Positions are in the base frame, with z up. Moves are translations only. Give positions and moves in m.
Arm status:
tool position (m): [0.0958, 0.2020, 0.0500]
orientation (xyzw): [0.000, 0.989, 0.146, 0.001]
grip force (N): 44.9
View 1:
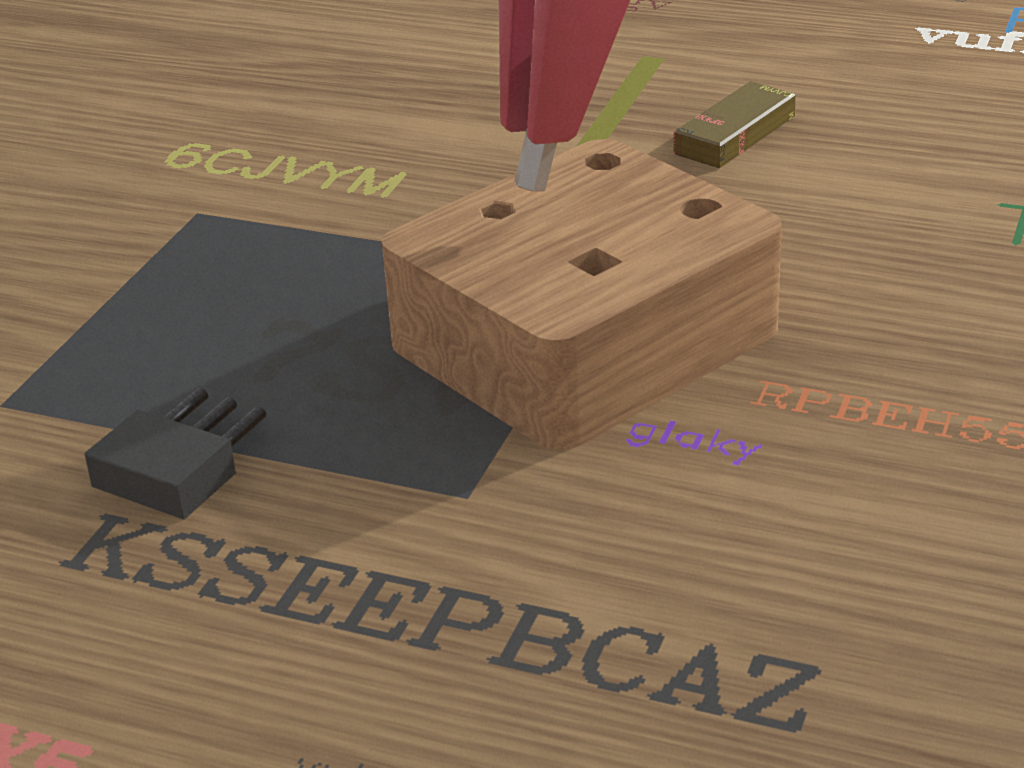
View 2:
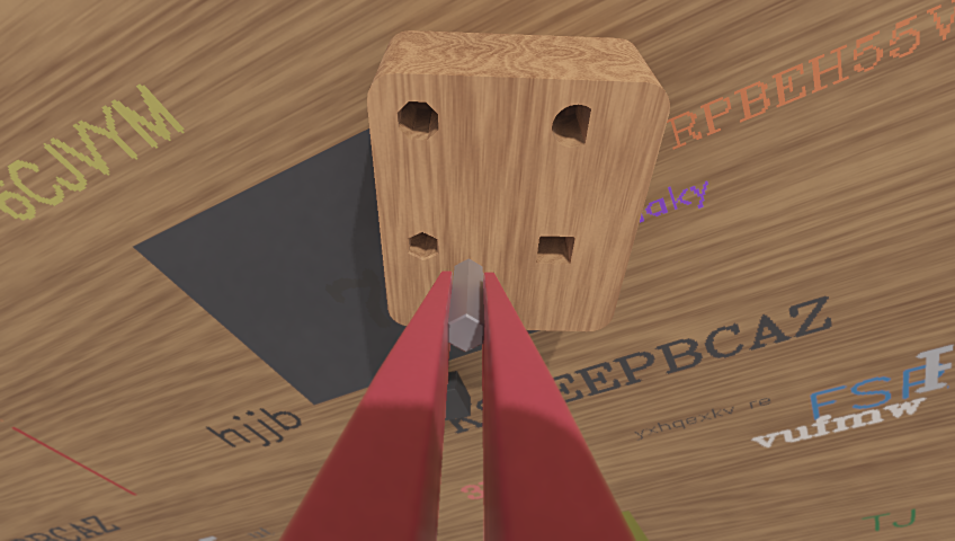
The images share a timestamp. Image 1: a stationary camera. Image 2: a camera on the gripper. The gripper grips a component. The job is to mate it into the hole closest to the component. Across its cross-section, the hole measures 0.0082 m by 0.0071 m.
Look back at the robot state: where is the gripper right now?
[0.0958, 0.2020, 0.0500]
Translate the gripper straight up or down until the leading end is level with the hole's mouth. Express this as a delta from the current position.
[0.0000, 0.0000, -0.0102]
